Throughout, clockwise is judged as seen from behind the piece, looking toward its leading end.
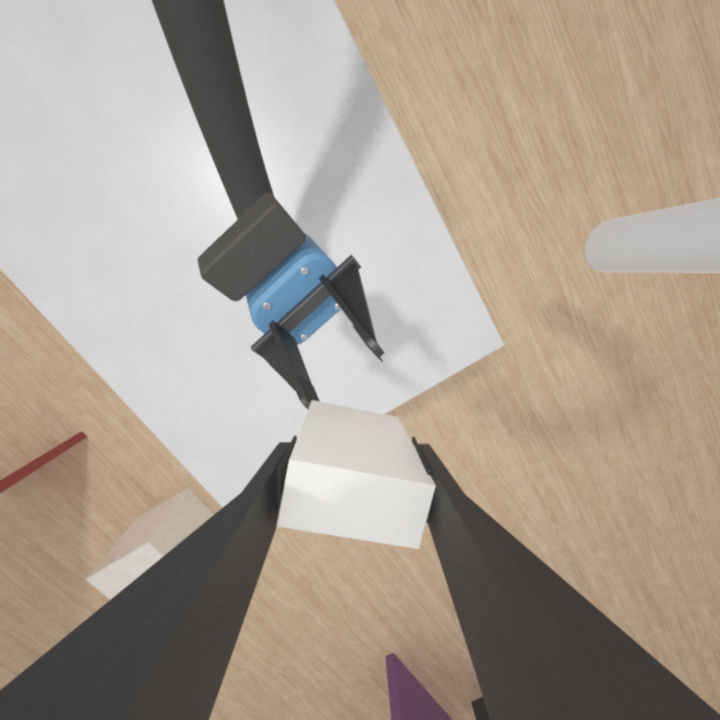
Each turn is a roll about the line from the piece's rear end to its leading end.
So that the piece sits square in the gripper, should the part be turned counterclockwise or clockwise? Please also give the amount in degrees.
11 degrees counterclockwise

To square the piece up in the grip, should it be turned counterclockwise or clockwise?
counterclockwise
